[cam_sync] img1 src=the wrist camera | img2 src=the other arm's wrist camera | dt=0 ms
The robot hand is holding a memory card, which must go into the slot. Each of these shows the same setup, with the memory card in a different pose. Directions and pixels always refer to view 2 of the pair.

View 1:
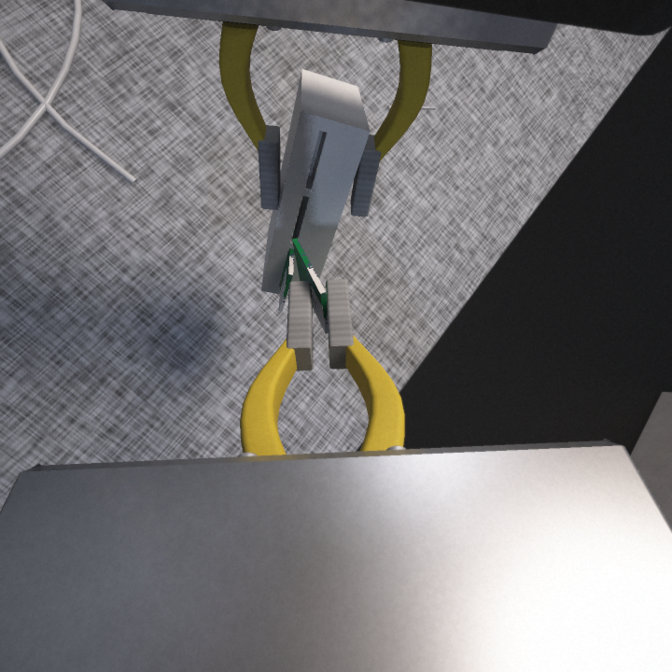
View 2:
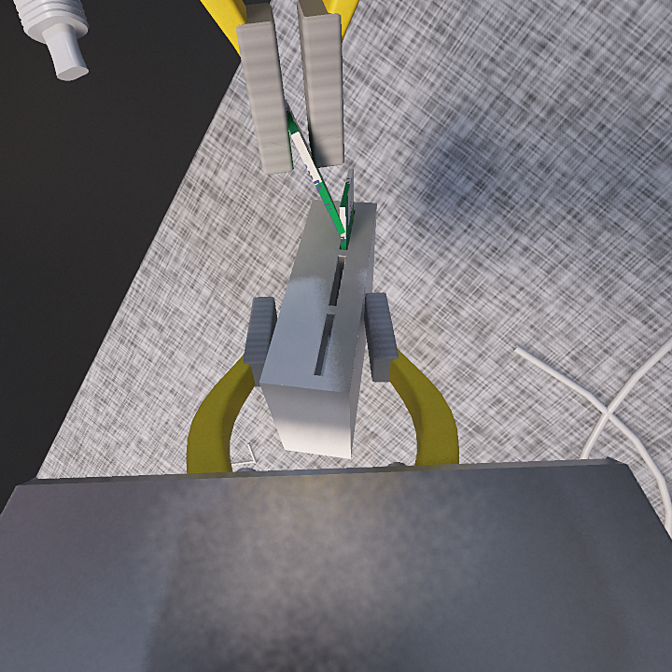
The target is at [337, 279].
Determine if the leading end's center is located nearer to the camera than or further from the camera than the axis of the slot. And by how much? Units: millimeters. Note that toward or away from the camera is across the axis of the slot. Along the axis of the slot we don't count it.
2 mm further
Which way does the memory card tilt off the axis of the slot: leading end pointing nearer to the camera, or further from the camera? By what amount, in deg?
3.1° nearer
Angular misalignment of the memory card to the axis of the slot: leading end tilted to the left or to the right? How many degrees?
19.5° right
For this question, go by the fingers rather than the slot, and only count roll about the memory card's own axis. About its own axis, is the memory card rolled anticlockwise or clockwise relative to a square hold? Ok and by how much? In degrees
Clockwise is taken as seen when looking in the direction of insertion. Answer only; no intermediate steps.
3.0° anticlockwise
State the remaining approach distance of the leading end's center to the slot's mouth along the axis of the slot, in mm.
28 mm

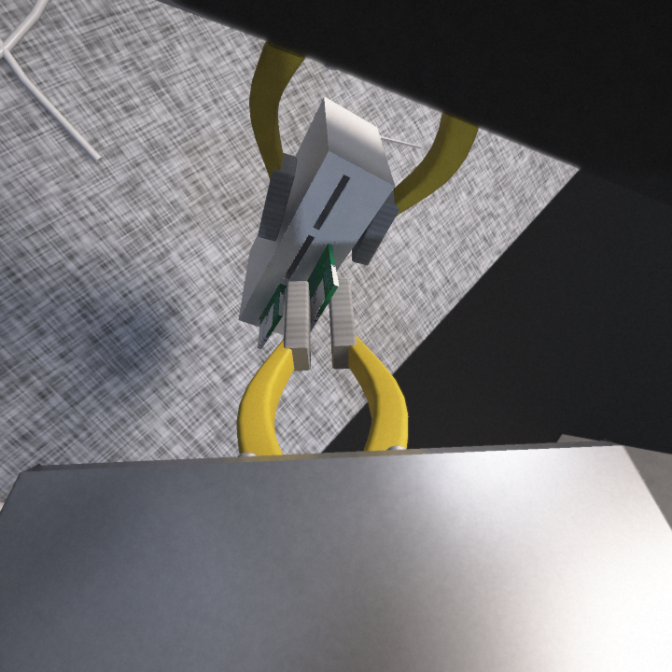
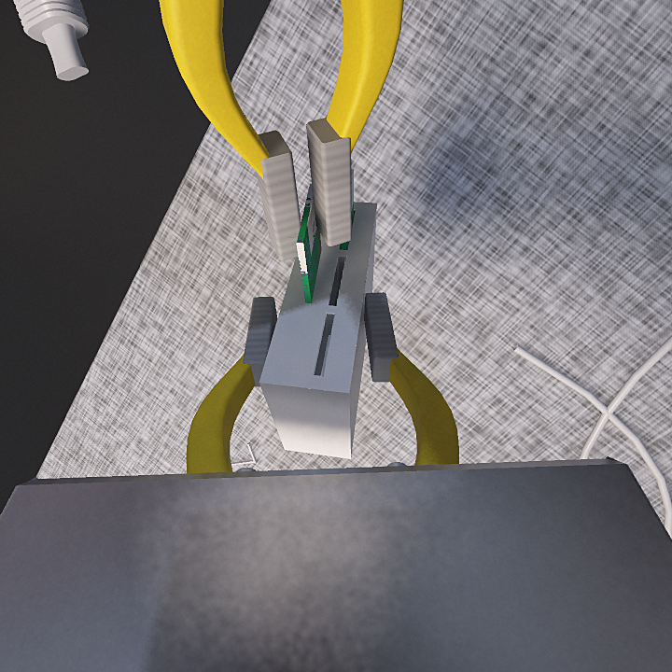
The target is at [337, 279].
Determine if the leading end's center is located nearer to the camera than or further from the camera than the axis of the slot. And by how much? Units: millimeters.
1 mm further
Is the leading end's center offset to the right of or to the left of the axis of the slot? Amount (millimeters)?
8 mm left
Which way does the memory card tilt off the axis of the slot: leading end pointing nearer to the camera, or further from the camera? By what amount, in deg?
8.1° further
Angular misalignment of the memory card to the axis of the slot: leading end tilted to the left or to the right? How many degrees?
0.4° left
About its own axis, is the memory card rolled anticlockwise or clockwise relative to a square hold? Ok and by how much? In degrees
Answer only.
29.4° clockwise
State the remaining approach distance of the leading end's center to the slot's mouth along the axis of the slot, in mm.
2 mm

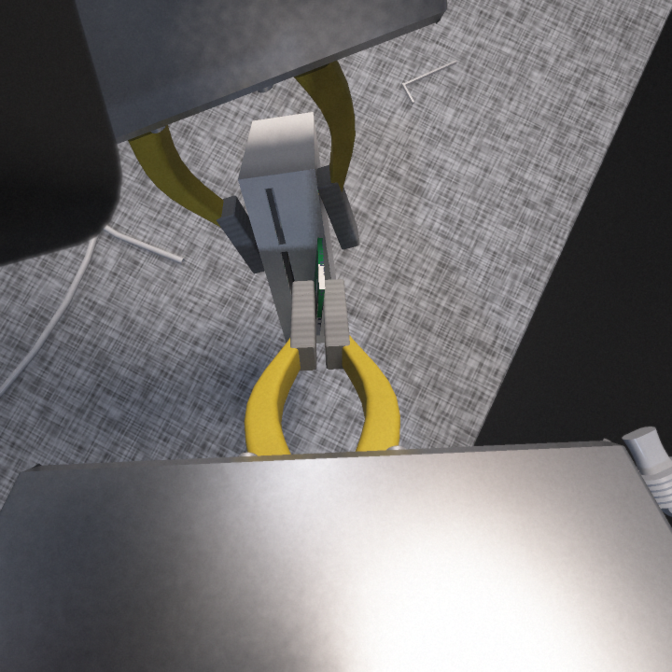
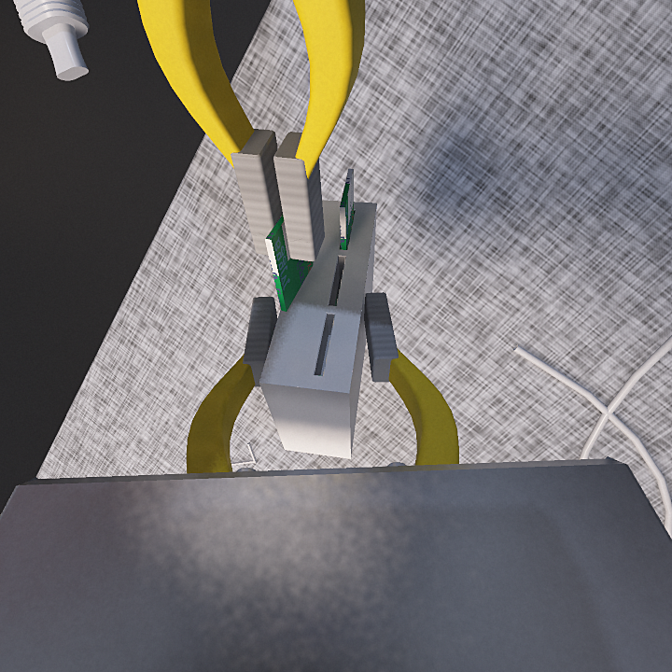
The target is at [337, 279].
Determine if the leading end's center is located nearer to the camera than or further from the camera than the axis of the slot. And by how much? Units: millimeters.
3 mm nearer
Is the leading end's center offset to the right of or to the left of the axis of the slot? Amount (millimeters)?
15 mm left
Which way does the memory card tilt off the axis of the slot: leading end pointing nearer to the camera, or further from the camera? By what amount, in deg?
0.0°
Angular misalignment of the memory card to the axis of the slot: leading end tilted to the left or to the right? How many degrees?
0.0°
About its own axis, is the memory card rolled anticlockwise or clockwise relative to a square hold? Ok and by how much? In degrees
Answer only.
6.9° clockwise
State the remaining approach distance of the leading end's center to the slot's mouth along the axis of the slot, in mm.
1 mm

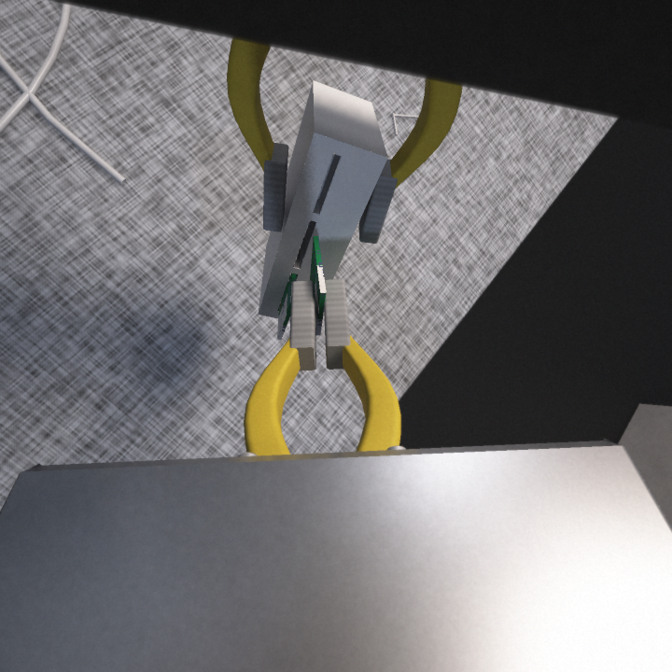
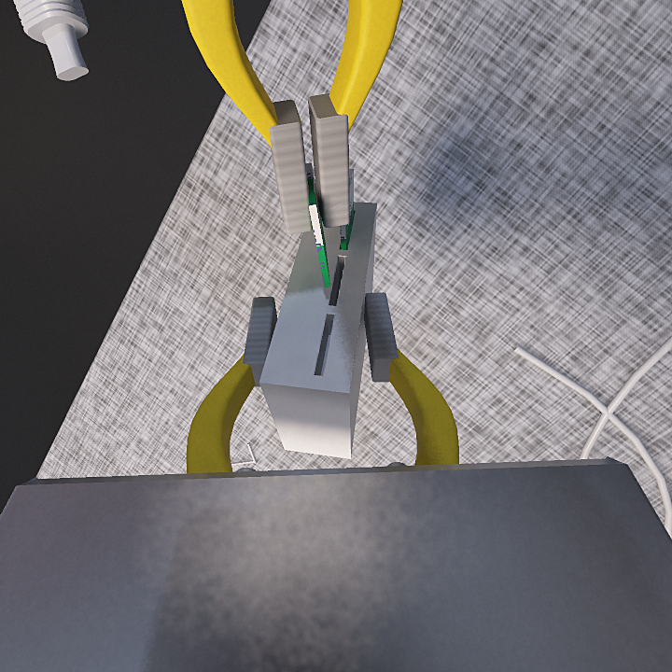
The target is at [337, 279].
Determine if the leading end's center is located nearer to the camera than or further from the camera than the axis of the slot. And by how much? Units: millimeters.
2 mm further
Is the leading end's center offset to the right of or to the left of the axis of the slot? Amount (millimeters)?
4 mm left
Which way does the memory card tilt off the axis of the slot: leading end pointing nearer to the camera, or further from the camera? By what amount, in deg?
3.6° nearer
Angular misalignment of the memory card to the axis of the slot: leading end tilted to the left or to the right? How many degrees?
4.4° right
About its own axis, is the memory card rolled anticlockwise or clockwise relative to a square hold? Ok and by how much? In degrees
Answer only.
7.1° clockwise
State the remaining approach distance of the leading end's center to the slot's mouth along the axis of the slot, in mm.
6 mm

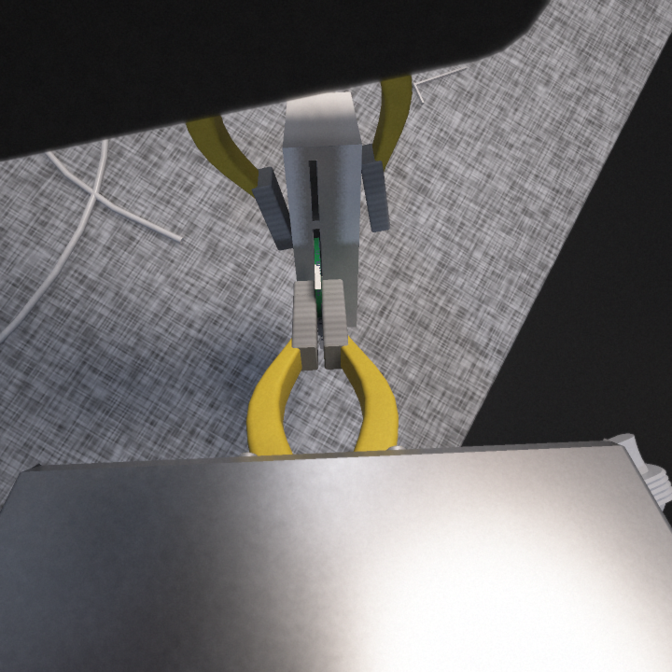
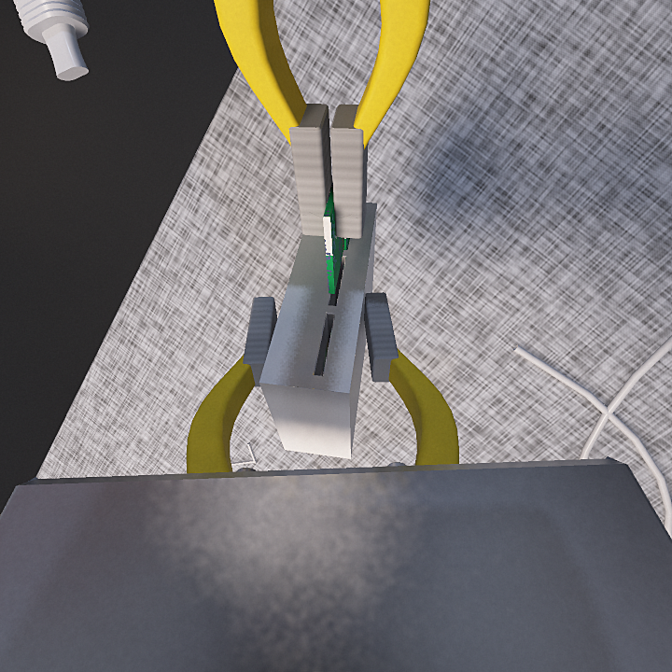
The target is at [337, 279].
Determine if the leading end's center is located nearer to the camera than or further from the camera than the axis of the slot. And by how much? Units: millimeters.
0 mm
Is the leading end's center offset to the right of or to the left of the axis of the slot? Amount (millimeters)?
0 mm
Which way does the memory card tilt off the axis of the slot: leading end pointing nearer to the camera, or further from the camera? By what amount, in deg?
0.0°
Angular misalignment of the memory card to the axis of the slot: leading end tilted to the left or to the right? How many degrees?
0.0°
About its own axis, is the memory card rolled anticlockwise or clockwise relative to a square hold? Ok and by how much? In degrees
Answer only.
0.0°
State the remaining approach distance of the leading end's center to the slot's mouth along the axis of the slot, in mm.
5 mm
